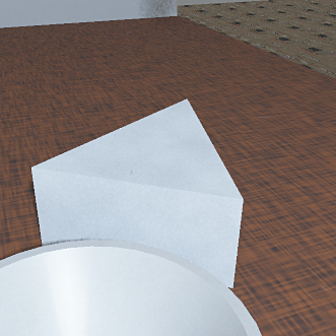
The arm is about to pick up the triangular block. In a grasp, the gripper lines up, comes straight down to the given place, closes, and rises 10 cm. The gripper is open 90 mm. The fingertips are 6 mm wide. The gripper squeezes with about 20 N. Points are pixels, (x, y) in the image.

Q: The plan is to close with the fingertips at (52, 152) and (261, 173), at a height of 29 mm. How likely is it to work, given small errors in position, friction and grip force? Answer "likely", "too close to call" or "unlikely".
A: likely
